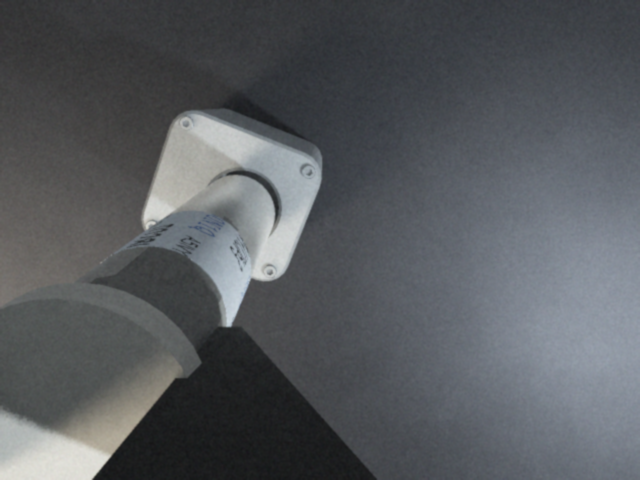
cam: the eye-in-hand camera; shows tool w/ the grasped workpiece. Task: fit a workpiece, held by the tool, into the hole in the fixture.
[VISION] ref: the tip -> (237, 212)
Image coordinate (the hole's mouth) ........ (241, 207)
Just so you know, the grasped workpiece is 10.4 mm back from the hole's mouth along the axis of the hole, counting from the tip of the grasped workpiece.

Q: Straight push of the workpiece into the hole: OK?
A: Yes. It's lined up and straight, so push it straight in.
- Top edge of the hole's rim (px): (240, 170)
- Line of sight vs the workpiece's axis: 14°
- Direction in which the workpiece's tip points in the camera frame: [0.01, -0.24, 0.97]
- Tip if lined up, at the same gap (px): (237, 213)
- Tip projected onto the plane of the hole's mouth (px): (241, 207)
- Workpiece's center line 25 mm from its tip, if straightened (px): (225, 227)
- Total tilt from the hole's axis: 0°
